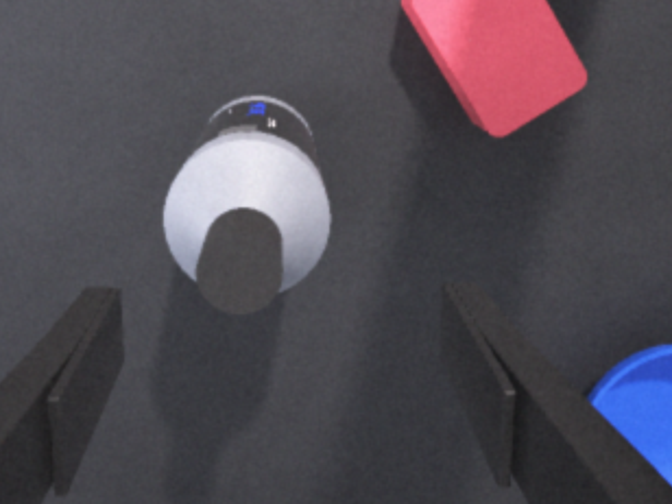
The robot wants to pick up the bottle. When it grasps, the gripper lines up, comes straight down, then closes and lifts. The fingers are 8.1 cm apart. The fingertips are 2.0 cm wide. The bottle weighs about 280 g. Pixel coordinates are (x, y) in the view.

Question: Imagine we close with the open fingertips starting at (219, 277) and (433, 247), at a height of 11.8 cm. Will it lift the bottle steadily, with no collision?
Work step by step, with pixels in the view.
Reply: Way in: a finger hits the bottle at (203, 293).
Answer: No
